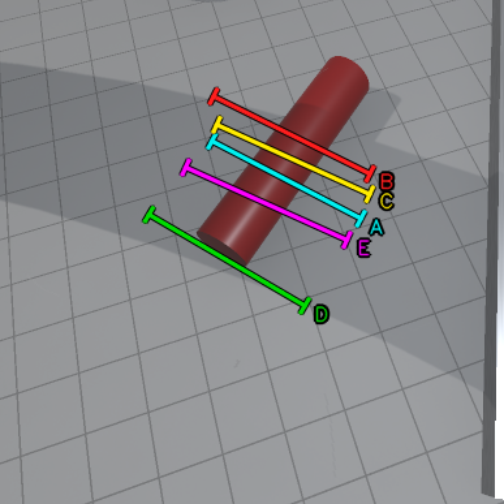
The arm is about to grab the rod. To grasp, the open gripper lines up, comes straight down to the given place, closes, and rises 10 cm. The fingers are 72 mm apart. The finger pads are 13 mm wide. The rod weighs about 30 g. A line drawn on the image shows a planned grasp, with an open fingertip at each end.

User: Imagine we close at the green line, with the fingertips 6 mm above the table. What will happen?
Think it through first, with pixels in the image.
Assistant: Open fingertips: (148, 214) and (304, 305)
Way in: clear.
The fingers overlap it by 15 mm from their tips.
Width at the pads: 20 mm
Once gripped, the pads press on it head-on.
Weight: about 30 g
Center of mass: (290, 155), 46 mm horizontally from the middle of where it's gripped
The pads can hold that.
Answer: It's held firmly, and lifts cleanly.
